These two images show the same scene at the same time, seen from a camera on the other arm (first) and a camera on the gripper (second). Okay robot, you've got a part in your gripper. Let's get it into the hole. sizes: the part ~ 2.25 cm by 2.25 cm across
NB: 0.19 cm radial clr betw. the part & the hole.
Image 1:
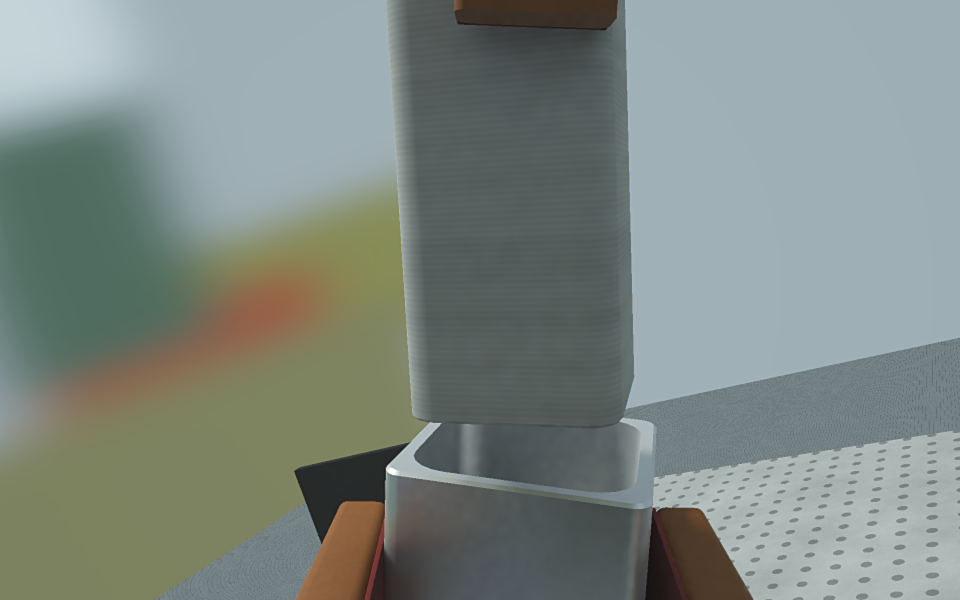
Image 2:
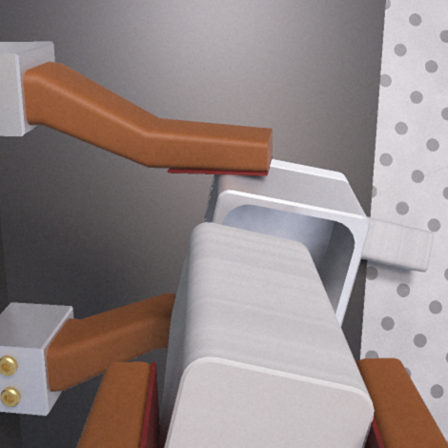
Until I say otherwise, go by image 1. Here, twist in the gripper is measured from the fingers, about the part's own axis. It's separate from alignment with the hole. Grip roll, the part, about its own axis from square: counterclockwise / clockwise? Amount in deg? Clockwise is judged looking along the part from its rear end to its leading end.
clockwise, 15°
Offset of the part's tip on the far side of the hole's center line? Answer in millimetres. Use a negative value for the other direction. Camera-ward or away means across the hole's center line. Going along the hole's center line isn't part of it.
-8.1
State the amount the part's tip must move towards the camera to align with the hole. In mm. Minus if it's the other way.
-8.1
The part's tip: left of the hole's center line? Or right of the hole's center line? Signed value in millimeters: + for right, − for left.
-0.8
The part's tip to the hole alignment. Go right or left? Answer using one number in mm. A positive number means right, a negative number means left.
0.8
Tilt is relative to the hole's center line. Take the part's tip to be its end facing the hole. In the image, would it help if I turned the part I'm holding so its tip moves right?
No
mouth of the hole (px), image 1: x=534, y=442
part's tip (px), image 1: x=529, y=396
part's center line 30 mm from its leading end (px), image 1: x=518, y=130
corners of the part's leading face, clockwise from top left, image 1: x=403, y=423, x=463, y=370, x=636, y=373, x=620, y=430
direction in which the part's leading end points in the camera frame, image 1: [0.05, 0.99, 0.13]
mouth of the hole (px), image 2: x=278, y=273
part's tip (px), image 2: x=239, y=287
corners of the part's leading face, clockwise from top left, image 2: x=194, y=218, x=313, y=244, x=283, y=355, x=167, y=330
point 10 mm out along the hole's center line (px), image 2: x=283, y=298
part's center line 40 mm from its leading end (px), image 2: x=254, y=402
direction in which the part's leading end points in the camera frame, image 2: [0.01, -0.20, 0.98]
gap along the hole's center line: 8.4 mm
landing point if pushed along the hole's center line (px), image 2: x=238, y=267
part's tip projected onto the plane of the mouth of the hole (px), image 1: x=526, y=465
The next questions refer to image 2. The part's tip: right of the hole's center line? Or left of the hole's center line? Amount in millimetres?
left, 7.8 mm
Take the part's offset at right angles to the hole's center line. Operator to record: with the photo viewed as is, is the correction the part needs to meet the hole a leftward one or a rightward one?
Rightward
